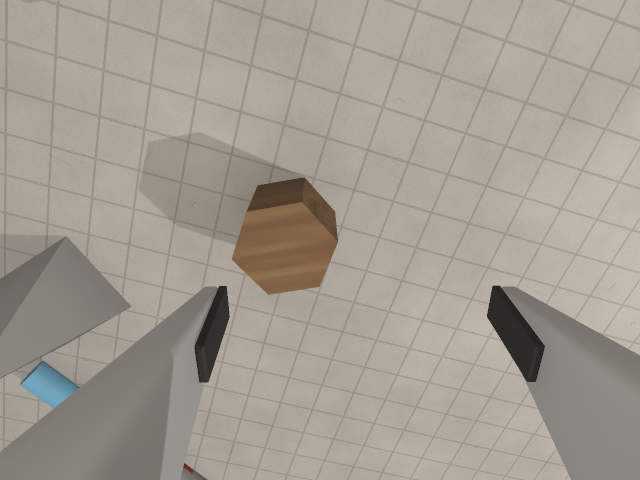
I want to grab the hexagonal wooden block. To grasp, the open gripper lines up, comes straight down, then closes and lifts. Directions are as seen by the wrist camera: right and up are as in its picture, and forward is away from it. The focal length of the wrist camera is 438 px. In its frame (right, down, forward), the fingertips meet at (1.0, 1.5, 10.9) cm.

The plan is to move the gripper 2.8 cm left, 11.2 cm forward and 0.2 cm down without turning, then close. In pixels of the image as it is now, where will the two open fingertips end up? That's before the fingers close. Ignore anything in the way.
(219, 274) and (348, 274)

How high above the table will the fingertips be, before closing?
1.2 cm

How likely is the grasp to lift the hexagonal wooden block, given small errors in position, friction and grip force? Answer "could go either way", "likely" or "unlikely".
could go either way

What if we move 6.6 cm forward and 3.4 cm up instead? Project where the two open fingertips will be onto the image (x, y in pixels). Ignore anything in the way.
(262, 193) and (425, 193)
